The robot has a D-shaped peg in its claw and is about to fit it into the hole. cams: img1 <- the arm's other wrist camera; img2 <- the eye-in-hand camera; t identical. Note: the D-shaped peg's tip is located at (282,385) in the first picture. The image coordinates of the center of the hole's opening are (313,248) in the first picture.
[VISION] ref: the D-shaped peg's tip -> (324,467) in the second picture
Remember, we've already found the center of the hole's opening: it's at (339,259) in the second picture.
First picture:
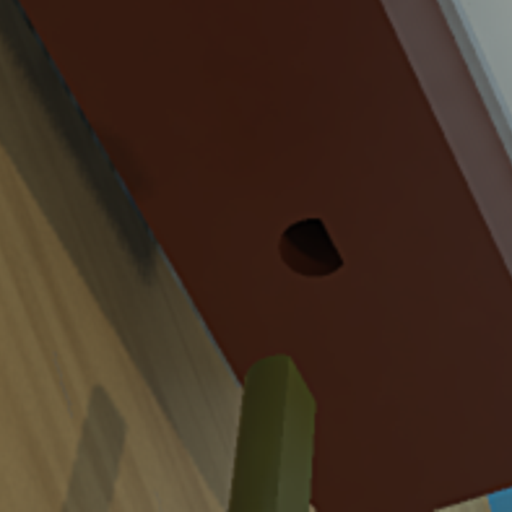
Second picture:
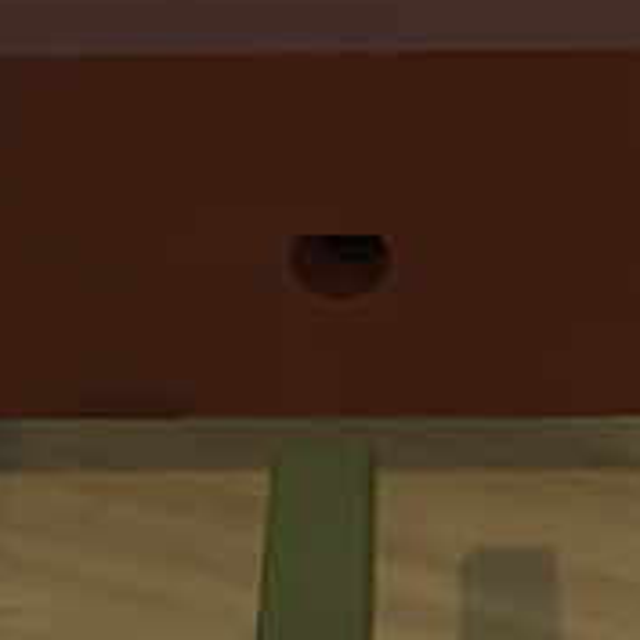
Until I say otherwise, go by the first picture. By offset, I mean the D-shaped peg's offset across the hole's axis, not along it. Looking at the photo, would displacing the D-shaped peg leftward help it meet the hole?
No
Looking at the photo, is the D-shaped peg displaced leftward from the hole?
Yes
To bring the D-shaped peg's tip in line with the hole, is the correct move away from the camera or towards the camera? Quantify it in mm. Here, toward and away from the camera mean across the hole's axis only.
Towards, 1.1 mm
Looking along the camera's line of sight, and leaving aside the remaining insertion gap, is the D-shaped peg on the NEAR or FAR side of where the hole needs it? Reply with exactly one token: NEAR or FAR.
FAR
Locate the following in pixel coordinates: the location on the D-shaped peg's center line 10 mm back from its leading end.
(275,467)
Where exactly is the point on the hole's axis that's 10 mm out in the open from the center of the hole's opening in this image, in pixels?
(310,308)
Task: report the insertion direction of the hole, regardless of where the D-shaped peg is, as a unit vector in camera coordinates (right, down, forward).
[0.04, -0.38, 0.92]
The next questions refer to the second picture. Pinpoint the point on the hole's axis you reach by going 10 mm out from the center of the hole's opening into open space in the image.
(332,342)
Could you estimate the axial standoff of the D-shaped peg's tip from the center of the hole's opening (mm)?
20.1 mm
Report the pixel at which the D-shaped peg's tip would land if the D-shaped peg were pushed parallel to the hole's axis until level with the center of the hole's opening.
(340,285)
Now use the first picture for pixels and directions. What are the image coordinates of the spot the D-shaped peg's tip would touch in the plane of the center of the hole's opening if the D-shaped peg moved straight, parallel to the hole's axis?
(292,254)
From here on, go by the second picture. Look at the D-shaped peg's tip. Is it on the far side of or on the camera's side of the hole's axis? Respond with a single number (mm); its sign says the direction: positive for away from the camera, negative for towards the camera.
2.4
